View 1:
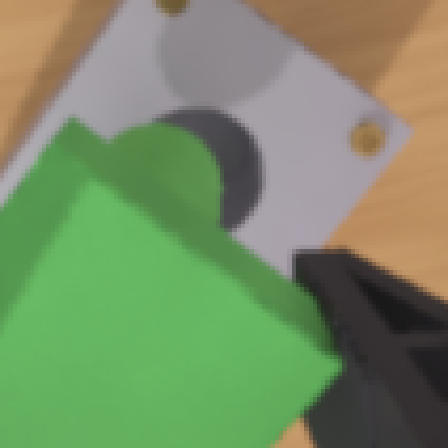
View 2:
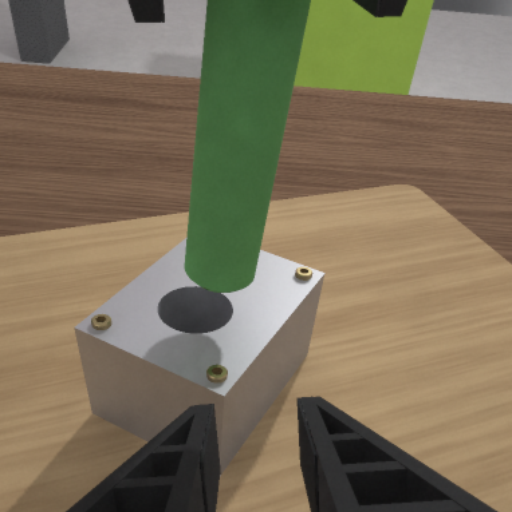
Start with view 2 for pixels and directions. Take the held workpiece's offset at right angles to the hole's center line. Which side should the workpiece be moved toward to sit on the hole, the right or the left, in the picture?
left
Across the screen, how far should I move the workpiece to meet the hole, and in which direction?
6.7 mm to the left
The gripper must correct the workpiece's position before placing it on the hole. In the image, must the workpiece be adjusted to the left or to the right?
To the left
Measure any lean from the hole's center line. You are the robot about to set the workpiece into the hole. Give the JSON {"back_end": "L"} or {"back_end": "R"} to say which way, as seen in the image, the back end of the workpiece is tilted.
{"back_end": "R"}
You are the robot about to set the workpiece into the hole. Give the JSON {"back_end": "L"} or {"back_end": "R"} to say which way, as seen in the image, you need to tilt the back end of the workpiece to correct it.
{"back_end": "L"}
